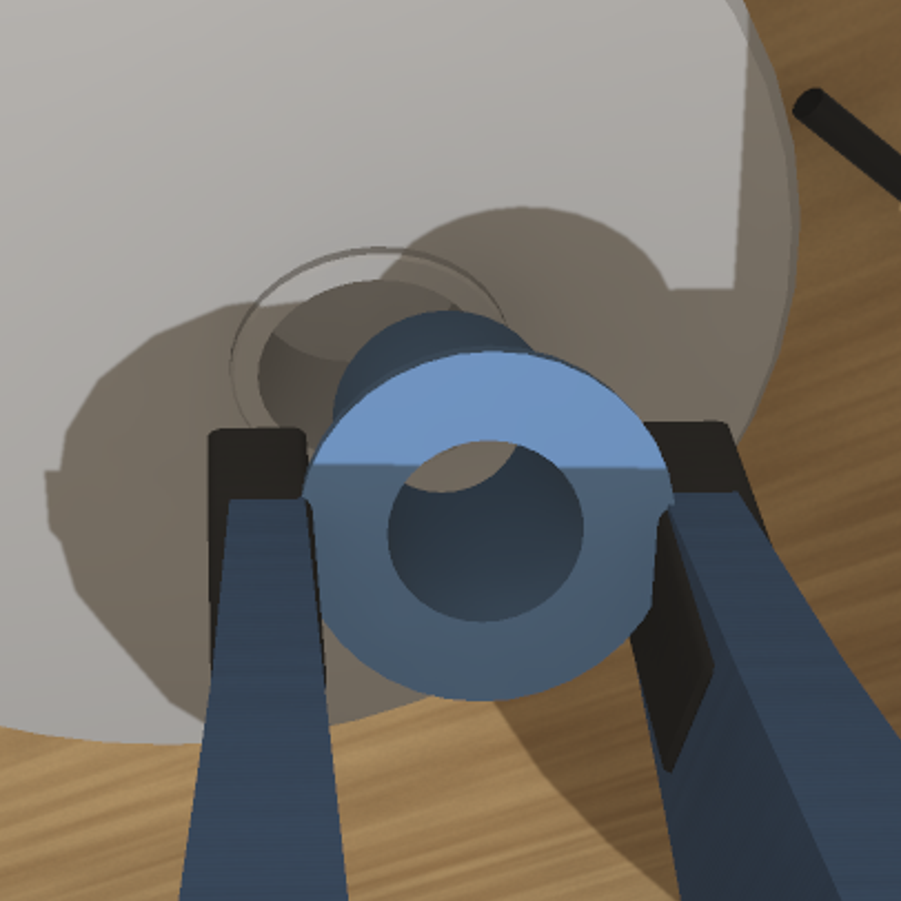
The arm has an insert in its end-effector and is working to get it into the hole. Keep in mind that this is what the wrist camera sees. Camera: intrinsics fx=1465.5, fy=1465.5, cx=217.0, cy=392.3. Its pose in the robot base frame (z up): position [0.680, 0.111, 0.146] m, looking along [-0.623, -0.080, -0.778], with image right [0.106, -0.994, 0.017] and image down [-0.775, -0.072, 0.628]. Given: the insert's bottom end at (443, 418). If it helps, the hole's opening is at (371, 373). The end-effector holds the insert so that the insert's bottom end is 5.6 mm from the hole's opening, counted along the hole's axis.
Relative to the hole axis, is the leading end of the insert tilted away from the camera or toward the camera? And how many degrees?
away, 22.5 degrees
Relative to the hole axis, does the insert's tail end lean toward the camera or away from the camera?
toward
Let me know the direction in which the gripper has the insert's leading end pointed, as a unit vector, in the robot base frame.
[-0.37, -0.10, -0.92]
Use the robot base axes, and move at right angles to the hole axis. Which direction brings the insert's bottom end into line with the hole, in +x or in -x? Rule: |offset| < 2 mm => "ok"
ok
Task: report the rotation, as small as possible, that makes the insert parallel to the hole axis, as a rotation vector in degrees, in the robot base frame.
[6, -22, 0]
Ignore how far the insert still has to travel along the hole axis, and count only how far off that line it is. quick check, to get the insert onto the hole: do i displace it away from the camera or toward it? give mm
toward the camera, 3.3 mm
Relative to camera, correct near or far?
Near
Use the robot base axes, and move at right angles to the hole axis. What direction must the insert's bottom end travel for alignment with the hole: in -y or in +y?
+y
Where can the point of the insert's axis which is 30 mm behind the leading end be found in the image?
(482, 524)
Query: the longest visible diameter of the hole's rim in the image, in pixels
227 px
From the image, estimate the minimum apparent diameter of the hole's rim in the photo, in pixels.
176 px
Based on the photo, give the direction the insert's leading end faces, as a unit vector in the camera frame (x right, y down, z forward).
[0.04, -0.28, 0.96]
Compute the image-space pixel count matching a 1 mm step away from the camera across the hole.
7.3
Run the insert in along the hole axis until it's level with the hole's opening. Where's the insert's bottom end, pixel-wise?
(436, 385)
